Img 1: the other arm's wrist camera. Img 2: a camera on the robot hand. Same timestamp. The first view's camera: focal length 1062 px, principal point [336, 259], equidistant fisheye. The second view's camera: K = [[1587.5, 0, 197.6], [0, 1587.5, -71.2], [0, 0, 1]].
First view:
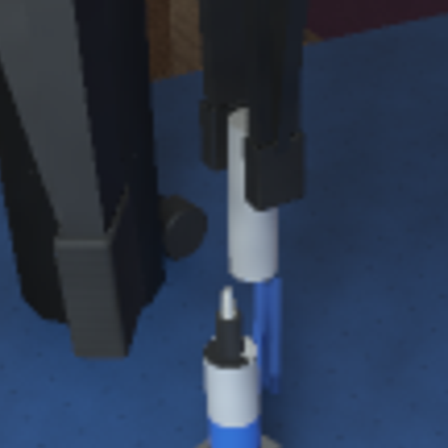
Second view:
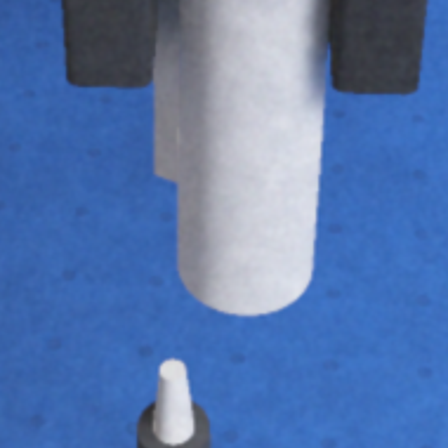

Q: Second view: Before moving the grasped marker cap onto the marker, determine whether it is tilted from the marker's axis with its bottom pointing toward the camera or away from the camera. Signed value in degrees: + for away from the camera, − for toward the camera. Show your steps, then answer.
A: Bottom at [244, 266]
20 mm back along its center line: [251, 96]
If it were straight, that would be at [249, 100]
The difference has a component of 3.9 px away from the camera
At about 8.01 px/mm, that's 3.9 / 8.01 = 0.5 mm
Its upper end leans asin(0.5 / 20) = 1° that way, so its bottom points toward the camera
Answer: -1
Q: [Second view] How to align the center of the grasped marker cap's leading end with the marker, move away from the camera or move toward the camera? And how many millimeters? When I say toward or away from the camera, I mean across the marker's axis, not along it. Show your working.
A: The second view: bottom at [244, 266], marker at [172, 370]
The first view: bottom at [253, 268], marker at [227, 290]
Let g be the gap along the axis, d the offset away from the second view's camera, and s the offset to the right in the second view
s ≈ 6.5 mm
In the second view it looks 9.0 mm out along the axis: 0.63 g + 0.78 d - 0.03 s = 9.0
In the first view it looks 6.8 mm across the axis (right is positive): 0.87 d + 0.5 s = 6.8
Solving: g = 9.5 mm, d = 4.1 mm
Answer: toward, 4.1 mm
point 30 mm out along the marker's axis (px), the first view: [222, 192]
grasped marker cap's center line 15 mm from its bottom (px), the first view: [253, 218]
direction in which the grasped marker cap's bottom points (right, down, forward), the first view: [-0.05, 0.81, 0.59]
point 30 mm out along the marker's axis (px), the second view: [169, 129]
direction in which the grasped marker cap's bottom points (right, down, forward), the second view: [-0.01, 0.83, 0.56]
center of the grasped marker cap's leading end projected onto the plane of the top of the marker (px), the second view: [243, 335]
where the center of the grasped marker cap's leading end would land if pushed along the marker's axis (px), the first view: [254, 297]
